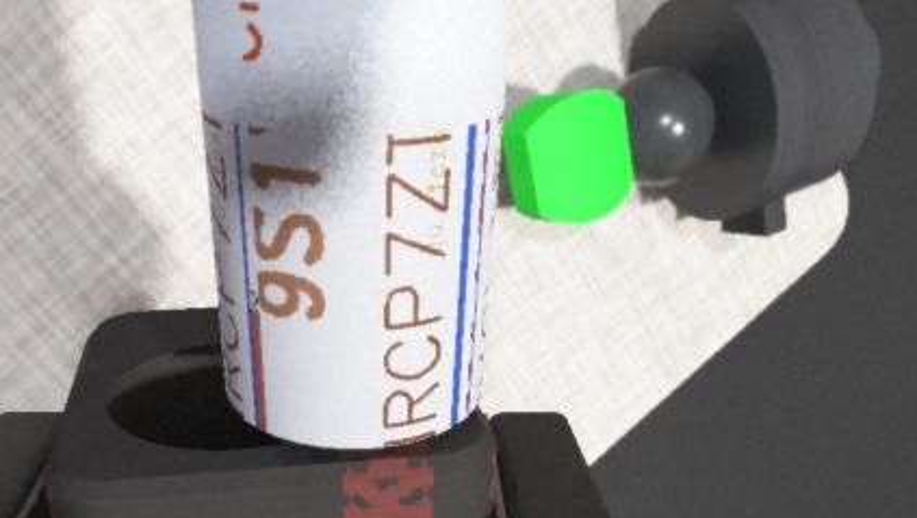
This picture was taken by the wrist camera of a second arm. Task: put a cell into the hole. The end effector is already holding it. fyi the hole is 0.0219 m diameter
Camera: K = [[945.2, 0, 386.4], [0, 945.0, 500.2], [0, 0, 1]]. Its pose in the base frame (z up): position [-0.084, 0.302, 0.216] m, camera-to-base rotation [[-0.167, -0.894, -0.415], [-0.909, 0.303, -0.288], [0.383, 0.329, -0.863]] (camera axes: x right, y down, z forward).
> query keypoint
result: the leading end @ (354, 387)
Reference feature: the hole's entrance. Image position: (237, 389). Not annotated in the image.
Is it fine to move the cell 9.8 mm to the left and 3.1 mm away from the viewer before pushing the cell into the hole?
Not yet. Tilt the cell's rear end 2.6° away from the viewer, pivoting on its leading end. Then make that move, and slide it straight in.
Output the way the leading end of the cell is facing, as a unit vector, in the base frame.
[-0.97, 0.10, -0.22]
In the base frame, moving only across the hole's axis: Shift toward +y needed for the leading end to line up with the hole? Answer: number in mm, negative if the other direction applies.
+8.4
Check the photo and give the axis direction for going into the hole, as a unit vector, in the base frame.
[-0.98, 0.10, -0.17]
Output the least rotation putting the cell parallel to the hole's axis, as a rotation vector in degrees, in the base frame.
[0, 3, 0]
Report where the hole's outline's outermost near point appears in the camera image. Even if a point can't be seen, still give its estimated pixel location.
(233, 450)
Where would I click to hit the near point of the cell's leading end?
(365, 452)
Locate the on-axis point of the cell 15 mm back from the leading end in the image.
(353, 205)
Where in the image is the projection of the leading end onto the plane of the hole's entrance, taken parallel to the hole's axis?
(354, 398)
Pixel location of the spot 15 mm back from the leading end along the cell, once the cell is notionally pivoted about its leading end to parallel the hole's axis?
(349, 203)
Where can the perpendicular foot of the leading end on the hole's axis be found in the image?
(236, 377)
